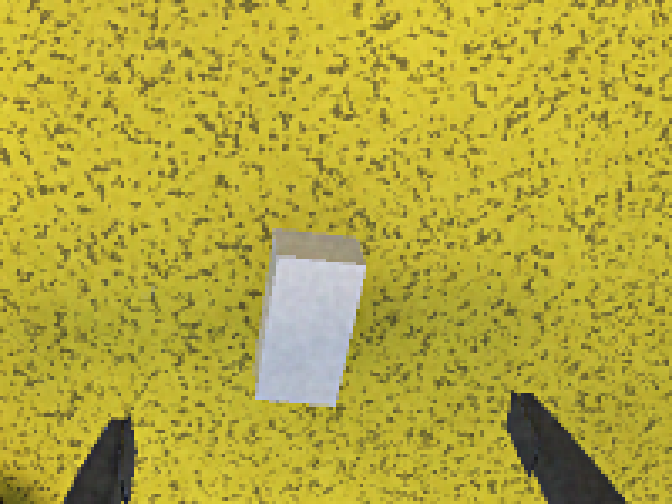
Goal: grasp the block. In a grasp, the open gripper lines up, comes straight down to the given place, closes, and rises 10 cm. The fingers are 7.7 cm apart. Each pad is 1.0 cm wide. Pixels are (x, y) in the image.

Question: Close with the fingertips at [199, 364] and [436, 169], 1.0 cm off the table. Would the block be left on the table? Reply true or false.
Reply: true
